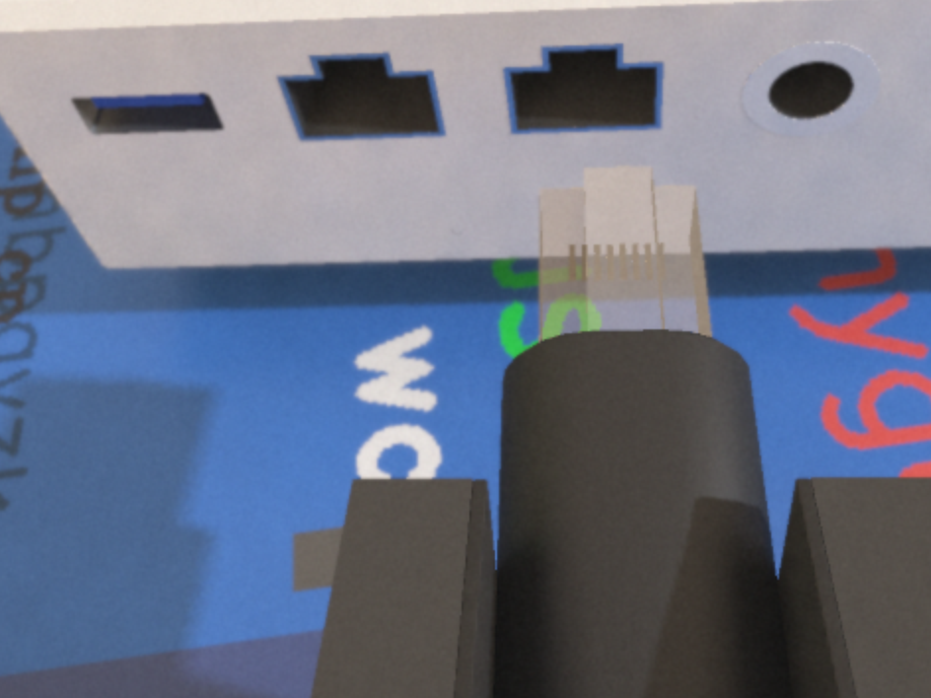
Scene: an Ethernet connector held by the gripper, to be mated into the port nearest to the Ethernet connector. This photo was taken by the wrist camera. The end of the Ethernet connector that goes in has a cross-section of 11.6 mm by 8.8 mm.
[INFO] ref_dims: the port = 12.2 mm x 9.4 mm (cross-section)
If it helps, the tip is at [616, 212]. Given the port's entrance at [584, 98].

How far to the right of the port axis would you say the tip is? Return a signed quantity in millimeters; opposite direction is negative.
2.4

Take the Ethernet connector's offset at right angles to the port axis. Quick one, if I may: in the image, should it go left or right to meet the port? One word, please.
left
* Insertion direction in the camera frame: [0.01, -0.81, 0.58]
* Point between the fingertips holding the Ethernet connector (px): [636, 590]
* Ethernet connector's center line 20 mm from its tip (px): [628, 446]
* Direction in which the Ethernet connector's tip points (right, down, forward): [0.00, -0.79, 0.61]

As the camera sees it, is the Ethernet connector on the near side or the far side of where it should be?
the near side

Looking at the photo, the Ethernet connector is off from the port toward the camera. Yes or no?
Yes
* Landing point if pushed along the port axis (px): [612, 84]

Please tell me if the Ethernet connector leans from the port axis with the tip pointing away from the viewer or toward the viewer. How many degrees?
2° away

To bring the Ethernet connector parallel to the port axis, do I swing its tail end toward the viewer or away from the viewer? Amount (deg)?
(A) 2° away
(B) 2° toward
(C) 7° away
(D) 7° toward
A

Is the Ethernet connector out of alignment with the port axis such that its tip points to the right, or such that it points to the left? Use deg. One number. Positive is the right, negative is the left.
-1
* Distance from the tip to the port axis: 2.9 mm
